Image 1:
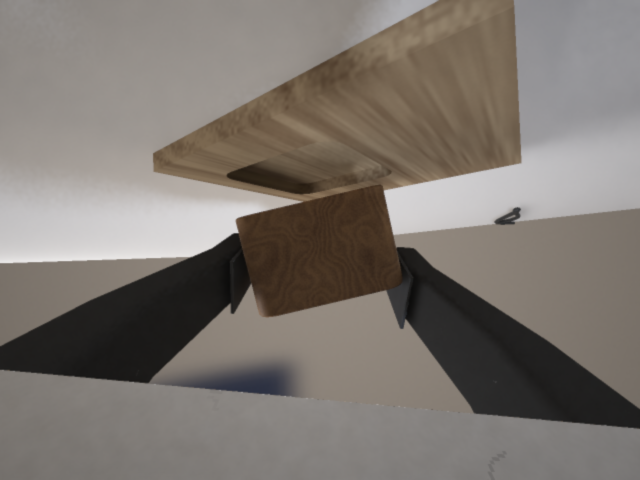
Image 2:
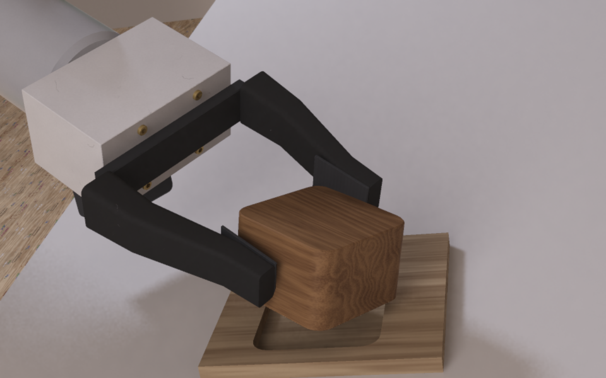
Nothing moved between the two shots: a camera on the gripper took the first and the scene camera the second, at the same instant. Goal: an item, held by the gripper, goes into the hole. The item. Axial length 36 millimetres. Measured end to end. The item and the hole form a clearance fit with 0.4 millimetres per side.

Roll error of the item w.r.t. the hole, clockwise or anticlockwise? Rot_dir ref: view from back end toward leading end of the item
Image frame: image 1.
Clockwise

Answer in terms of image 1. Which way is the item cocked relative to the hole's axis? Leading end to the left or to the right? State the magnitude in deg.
Left, 10 degrees

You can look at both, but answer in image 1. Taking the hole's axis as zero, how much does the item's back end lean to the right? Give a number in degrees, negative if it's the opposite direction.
10

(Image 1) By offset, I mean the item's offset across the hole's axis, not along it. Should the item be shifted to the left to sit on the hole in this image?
No

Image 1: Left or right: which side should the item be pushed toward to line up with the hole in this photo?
right

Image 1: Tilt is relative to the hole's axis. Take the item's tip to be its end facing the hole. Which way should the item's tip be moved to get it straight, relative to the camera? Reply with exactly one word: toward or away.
away

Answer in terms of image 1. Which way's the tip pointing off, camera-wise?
Toward the camera.
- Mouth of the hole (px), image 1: (312, 175)
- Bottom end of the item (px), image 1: (309, 204)
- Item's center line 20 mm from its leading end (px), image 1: (320, 250)
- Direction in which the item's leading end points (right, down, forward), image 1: [-0.23, -0.97, -0.07]
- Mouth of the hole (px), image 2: (322, 314)
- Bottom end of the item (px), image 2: (315, 291)
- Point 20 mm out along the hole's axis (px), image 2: (315, 274)
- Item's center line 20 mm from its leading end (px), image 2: (319, 249)
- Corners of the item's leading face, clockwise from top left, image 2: (229, 286), (313, 254), (401, 296), (318, 334)
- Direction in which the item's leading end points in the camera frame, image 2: [-0.07, 0.93, 0.37]
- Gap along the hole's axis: 12.6 mm
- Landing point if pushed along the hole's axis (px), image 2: (319, 316)
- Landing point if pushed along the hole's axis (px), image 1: (307, 175)
